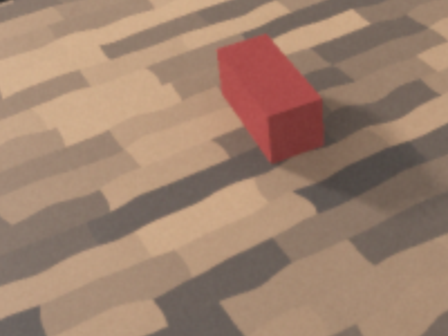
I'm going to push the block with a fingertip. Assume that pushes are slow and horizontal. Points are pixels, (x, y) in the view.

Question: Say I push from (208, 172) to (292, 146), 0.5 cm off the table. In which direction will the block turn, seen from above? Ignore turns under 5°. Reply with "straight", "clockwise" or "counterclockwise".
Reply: counterclockwise

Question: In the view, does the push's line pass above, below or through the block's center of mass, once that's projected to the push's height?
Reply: Below it

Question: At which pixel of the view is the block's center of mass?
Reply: (268, 96)
